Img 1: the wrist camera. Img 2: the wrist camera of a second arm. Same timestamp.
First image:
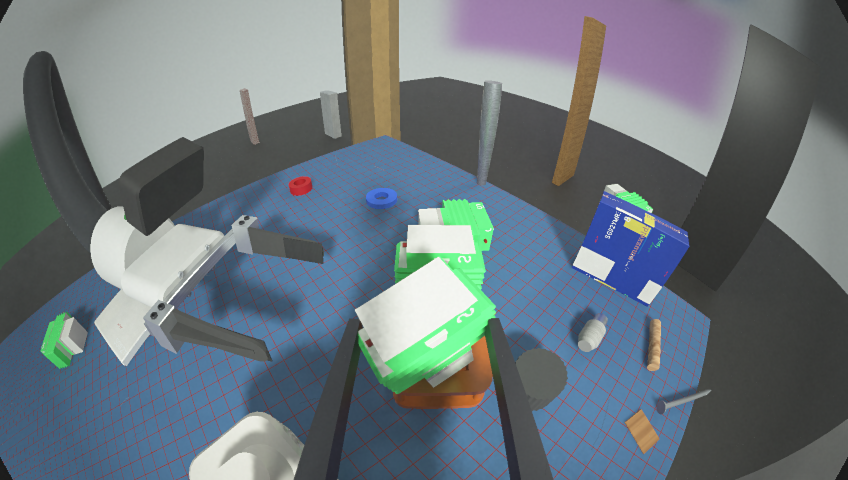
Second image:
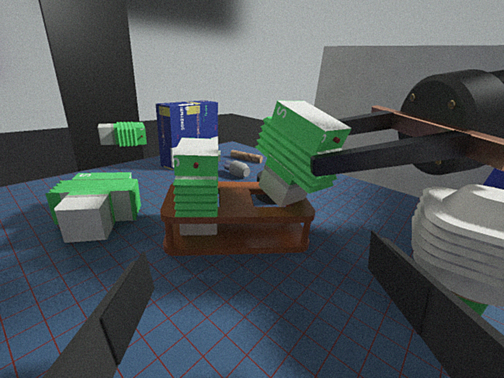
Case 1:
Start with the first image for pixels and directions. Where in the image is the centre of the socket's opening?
(440, 347)

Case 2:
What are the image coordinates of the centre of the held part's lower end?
(440, 356)

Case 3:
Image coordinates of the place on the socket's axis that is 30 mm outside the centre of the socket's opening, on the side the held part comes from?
(444, 320)

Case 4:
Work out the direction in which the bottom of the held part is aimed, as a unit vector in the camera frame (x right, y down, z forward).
[0.21, 0.64, 0.74]

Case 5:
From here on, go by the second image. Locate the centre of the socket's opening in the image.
(270, 197)

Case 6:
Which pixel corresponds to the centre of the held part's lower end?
(281, 192)

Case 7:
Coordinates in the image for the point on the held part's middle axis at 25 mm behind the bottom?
(292, 166)

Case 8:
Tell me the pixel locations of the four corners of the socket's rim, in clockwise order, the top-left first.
(249, 188), (284, 189), (294, 206), (254, 206)

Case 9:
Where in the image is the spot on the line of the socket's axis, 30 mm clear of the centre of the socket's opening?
(274, 160)

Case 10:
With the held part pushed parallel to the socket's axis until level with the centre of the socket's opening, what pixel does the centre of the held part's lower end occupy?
(280, 197)

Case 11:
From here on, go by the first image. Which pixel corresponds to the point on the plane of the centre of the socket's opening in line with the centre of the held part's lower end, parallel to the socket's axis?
(440, 359)

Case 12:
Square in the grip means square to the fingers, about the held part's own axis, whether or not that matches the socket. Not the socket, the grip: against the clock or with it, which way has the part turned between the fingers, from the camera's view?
against

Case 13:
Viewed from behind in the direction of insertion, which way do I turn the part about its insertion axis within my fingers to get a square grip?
Clockwise

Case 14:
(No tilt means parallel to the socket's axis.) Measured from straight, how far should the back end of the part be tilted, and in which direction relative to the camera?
11°, away from the camera

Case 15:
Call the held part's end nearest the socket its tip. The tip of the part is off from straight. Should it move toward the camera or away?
toward

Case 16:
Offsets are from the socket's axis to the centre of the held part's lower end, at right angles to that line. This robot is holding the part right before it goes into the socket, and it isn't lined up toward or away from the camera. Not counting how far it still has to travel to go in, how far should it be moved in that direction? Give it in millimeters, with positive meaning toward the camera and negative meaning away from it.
-8 mm

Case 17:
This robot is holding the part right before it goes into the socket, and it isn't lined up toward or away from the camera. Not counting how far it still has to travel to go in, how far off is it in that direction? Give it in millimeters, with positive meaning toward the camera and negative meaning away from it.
+8 mm

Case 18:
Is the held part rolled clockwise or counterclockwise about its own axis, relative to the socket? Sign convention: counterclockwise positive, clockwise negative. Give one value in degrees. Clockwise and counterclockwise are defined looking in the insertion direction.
+31
